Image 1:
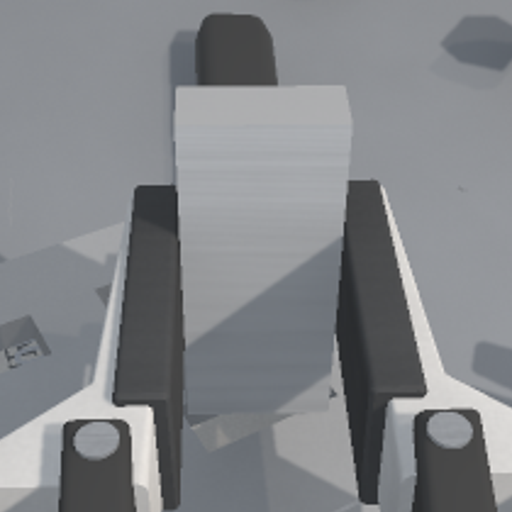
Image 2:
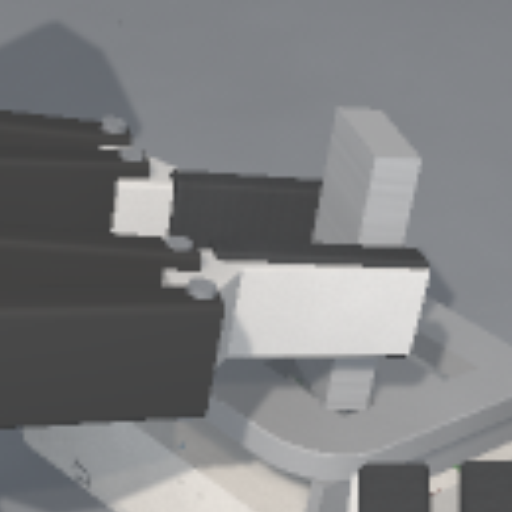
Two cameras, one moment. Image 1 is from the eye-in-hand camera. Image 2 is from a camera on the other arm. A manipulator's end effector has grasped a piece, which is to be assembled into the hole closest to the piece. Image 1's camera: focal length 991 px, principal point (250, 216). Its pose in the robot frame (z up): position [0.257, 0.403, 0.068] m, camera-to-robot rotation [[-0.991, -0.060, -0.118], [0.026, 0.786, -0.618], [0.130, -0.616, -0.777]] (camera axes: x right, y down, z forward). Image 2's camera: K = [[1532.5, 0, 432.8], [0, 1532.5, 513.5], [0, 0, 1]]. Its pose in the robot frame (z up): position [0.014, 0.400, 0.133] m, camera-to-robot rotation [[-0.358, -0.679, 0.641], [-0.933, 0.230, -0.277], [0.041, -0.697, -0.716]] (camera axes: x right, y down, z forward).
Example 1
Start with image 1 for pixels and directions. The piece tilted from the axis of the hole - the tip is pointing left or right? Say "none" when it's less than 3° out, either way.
none

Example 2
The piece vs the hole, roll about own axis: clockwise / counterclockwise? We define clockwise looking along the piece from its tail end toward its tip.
clockwise

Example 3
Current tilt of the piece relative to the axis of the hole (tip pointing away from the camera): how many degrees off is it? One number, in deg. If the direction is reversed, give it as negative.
1
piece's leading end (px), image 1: (257, 391)
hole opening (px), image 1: (258, 401)
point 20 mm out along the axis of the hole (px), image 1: (258, 305)
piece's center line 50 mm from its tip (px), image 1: (261, 122)
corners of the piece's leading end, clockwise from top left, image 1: (189, 371), (323, 369), (328, 412), (188, 414)
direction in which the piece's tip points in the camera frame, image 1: [-0.01, 0.78, 0.62]
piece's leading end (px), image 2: (328, 380)
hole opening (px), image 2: (319, 382)
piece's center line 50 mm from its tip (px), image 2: (375, 145)
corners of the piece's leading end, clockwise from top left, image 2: (291, 353), (331, 352), (366, 409), (323, 410)
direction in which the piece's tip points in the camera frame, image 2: [-0.21, 0.80, 0.56]
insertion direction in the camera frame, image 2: [-0.23, 0.81, 0.54]
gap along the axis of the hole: 0 mm
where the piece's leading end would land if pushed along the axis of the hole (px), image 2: (327, 382)
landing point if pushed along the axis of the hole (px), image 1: (257, 393)

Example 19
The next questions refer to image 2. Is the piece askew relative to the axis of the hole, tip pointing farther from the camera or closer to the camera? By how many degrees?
farther, 1°
